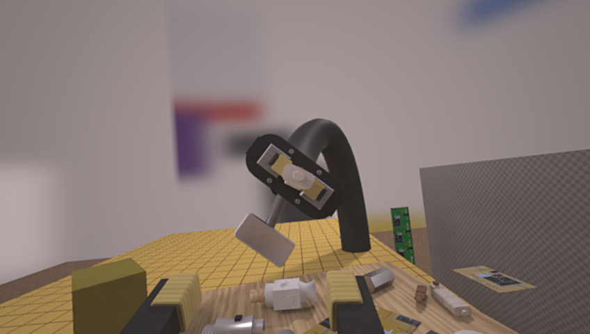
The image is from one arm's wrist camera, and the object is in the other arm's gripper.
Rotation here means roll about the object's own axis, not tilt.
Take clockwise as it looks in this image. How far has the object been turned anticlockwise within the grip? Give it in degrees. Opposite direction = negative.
11
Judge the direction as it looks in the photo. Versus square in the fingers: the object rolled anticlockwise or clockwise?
Anticlockwise
